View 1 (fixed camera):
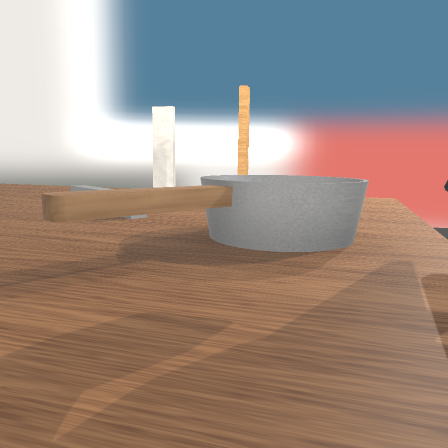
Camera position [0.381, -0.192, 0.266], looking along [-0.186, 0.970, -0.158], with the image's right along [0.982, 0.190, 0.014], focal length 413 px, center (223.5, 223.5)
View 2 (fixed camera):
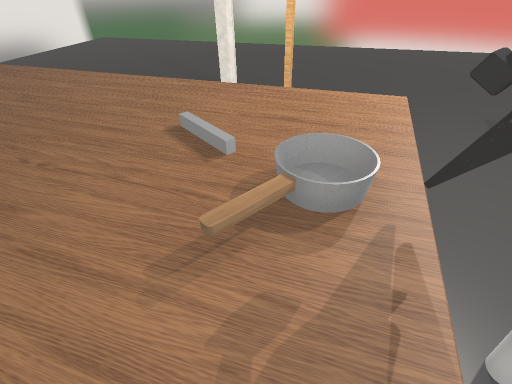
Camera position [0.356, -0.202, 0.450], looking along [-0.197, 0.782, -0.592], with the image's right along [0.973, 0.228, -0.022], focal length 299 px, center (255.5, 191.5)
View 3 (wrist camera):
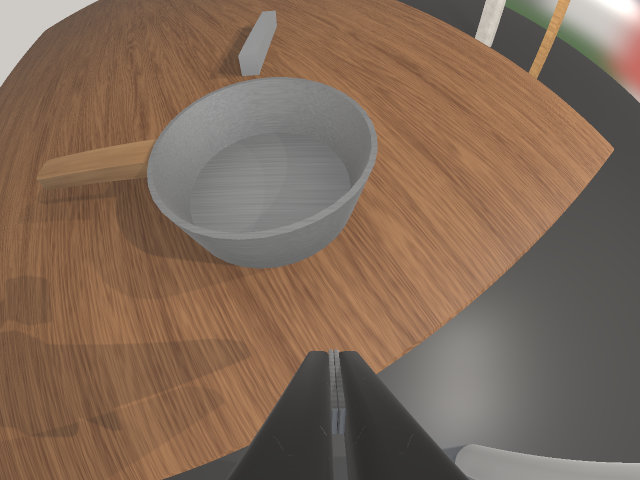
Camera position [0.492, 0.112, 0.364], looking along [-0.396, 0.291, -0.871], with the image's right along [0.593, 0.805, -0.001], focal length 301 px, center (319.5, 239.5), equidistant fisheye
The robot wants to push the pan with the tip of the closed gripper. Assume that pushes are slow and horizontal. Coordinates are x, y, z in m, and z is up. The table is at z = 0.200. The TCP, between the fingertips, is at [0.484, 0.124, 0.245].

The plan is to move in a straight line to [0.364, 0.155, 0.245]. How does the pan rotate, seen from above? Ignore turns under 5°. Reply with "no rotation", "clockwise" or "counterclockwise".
no rotation
